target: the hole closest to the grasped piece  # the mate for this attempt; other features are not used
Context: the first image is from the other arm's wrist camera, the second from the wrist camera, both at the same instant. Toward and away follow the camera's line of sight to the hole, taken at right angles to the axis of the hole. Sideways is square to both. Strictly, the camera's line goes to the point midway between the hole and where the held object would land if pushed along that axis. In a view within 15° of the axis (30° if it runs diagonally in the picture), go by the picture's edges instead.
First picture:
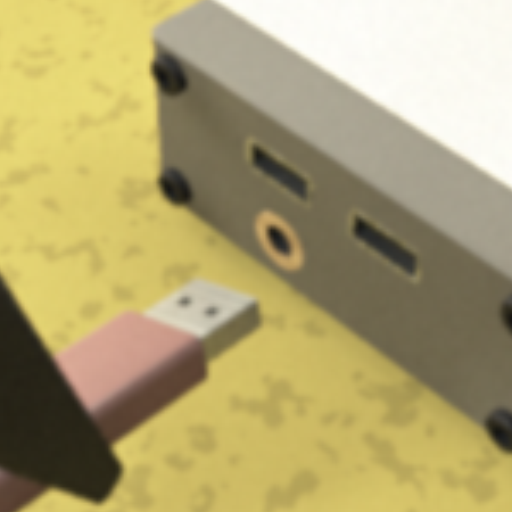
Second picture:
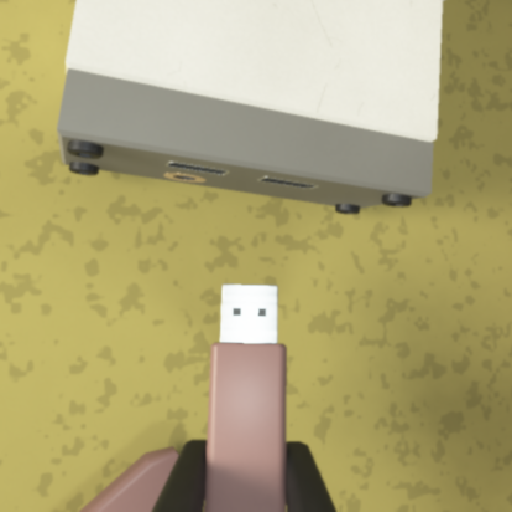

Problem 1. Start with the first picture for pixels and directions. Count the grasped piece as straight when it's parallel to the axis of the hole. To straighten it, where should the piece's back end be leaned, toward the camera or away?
It should be leaned away from the camera.

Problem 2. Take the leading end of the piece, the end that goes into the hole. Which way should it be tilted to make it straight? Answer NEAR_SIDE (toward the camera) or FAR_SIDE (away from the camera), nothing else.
NEAR_SIDE

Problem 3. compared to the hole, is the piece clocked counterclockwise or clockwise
counterclockwise

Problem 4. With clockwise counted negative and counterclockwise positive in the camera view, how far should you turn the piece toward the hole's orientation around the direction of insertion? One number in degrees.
-18°

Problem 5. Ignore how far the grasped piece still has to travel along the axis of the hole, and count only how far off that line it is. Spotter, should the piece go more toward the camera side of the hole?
Yes

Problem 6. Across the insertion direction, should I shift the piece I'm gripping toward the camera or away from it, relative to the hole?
I should shift it toward the camera.

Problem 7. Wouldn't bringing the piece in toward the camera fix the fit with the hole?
Yes

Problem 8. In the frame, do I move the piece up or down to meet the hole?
down

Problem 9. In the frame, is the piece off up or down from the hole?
up
